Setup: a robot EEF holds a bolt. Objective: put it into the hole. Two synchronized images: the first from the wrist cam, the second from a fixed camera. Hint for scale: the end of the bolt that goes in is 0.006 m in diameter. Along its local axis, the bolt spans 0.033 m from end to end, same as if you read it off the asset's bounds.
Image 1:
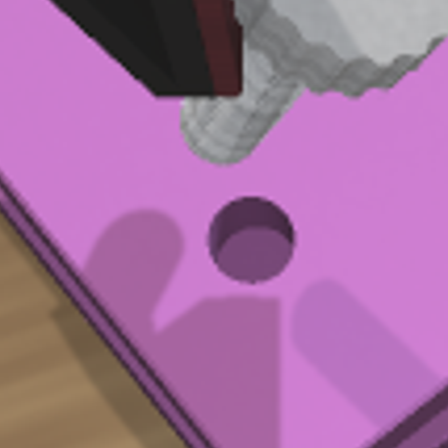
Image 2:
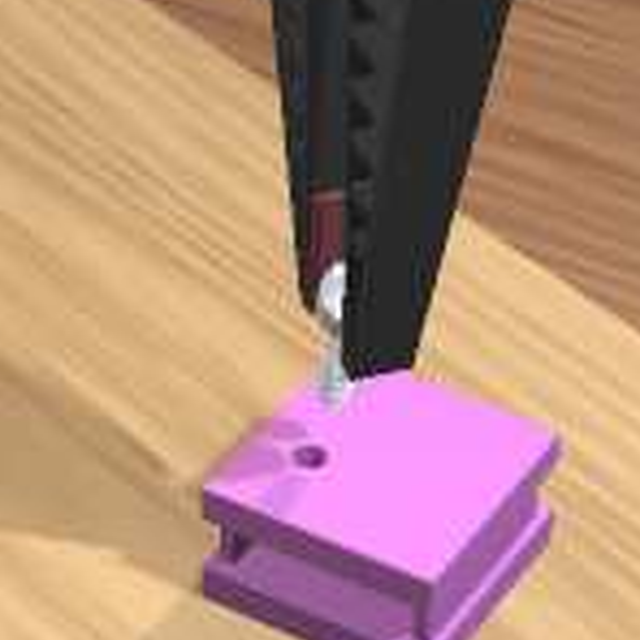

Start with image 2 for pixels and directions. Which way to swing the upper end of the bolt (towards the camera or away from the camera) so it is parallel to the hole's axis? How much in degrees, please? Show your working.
Tip at (331,395)
10 mm back along its center line: (340,365)
If it were straight, that would be at (333,352)
The difference has a component of 10.6 px towards the camera
At about 3.43 px/mm, that's 10.6 / 3.43 = 3.1 mm
Its upper end leans asin(3.1 / 10) = 18° that way, so its tip points away from the camera
So: 18 degrees away
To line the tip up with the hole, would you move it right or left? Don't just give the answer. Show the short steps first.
Tip at (331,395), hole at (309,457)
Gap along the axis ≈ 12.2 mm
Pushed straight in, it lands at (329,447)
Its miss has a component of 19.5 px right
Scale that way ≈ 5.48 px/mm
Offset = 19.5 / 5.48 = 3.6 mm
So: left
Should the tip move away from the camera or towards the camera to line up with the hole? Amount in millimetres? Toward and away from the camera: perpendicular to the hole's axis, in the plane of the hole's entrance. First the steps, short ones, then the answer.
Image 2: tip at (331,395), hole at (309,457)
Image 1: tip at (218,125), hole at (251,240)
Let g be the gap along the axis, d the offset away from image 2's camera, and s the offset to the right in image 2
s ≈ 3.6 mm
In image 2 it looks 11.3 mm out along the axis: 0.77 g + 0.64 d = 11.3
In image 1 it looks -0.4 mm across the axis (right is positive): -0.81 d + 0.59 s = -0.4
Solving: g = 12.1 mm, d = 3.1 mm
So: 3.1 mm towards
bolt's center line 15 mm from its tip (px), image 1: (277,51)
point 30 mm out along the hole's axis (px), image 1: (218,98)
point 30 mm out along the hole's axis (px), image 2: (314,327)
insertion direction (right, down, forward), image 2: [0.00, 0.83, 0.56]
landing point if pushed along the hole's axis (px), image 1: (231,181)
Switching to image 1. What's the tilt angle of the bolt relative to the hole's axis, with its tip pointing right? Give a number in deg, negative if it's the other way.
-19
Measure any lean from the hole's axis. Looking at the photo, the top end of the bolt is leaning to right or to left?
right
